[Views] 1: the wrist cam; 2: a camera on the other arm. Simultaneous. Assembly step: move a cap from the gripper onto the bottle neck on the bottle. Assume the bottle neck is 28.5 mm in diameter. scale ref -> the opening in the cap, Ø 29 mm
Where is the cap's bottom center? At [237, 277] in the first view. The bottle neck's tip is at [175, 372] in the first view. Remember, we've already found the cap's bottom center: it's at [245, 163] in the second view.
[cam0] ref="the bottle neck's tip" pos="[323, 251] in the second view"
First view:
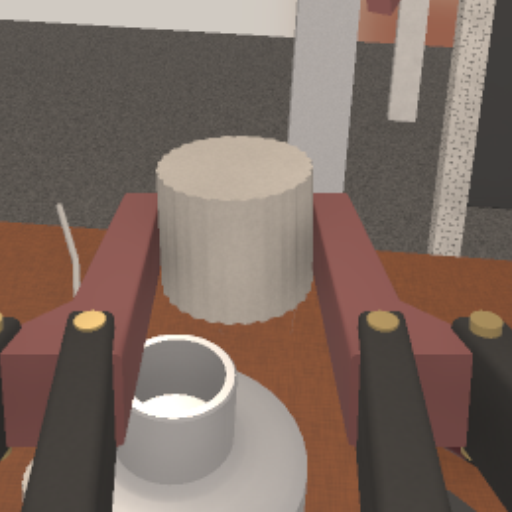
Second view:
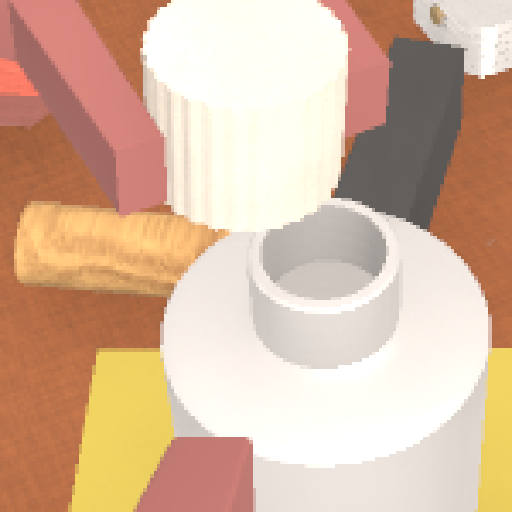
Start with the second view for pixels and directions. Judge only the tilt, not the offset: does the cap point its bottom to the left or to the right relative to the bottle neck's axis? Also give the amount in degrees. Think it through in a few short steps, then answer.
Bottom at [245, 163]
20 mm back along its center line: [246, 73]
If it were straight, that would be at [238, 75]
The difference has a component of 8.2 px to the right
At about 6.25 px/mm, that's 8.2 / 6.25 = 1.3 mm
Its rear end leans asin(1.3 / 20) = 4° that way, so its bottom points to the left
Final answer: Left, 4°
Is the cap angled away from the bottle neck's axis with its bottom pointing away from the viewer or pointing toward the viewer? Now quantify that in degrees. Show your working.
If it were straight, the cap would be seen about 45° from end-on
It's seen about 46° from end-on
Its rear end leans 46 - 45 = 1° away from the viewer, so its bottom points toward the viewer
Final answer: Toward, 1°
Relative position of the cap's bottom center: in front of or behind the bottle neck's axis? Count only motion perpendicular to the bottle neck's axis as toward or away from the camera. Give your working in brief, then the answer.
The second view: bottom at [245, 163], bottle neck at [323, 251]
The first view: bottom at [237, 277], bottle neck at [175, 372]
Let g be the gap along the axis, d the offset away from the second view's camera, and s the offset to the right in the second view
s ≈ -12.8 mm
In the second view it looks 15.5 mm out along the axis: 0.66 g + 0.75 d + 0.03 s = 15.5
In the first view it looks 18.7 mm out along the axis: 0.77 g - 0.56 d + 0.3 s = 18.7
Solving: g = 27.2 mm, d = -2.8 mm
Final answer: In front
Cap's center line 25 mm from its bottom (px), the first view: [234, 171]
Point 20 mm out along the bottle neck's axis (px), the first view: [178, 296]
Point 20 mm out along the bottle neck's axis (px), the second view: [321, 175]
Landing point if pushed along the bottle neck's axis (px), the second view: [254, 268]
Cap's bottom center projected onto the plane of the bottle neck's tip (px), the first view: [231, 383]
